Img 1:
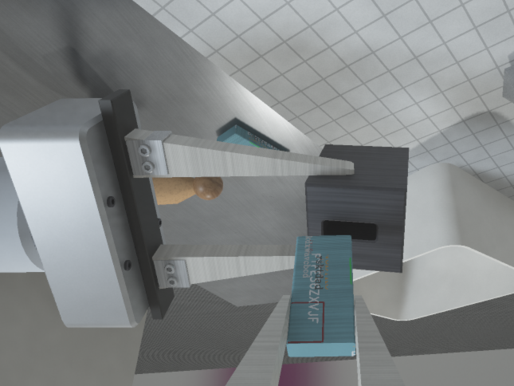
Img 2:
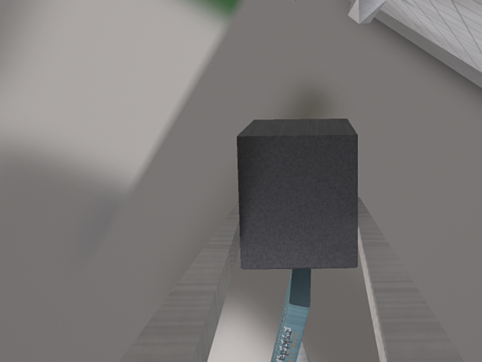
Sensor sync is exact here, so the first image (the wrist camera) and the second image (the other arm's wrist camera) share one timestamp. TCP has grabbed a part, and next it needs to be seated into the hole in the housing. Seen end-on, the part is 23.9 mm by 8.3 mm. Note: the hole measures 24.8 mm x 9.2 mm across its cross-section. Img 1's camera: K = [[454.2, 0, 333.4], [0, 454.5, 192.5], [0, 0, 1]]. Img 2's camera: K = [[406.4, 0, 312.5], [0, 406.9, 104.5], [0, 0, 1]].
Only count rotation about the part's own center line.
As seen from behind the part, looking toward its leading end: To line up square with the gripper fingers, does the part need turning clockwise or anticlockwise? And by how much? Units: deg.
Clockwise, 2°

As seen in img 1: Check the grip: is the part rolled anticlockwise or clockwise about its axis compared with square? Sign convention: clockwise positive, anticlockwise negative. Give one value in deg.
-2

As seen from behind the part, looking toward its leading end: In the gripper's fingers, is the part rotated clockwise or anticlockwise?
Anticlockwise

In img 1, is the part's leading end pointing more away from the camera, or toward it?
Away

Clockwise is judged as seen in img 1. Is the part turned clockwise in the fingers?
No
